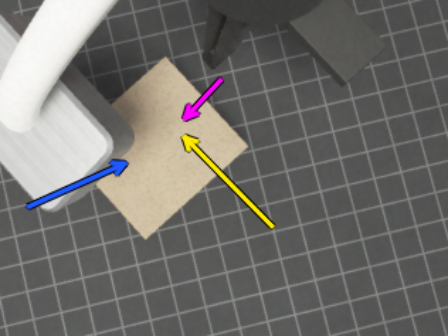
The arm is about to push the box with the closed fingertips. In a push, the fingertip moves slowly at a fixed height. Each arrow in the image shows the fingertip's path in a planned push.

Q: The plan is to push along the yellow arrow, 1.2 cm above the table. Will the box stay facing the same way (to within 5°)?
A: No
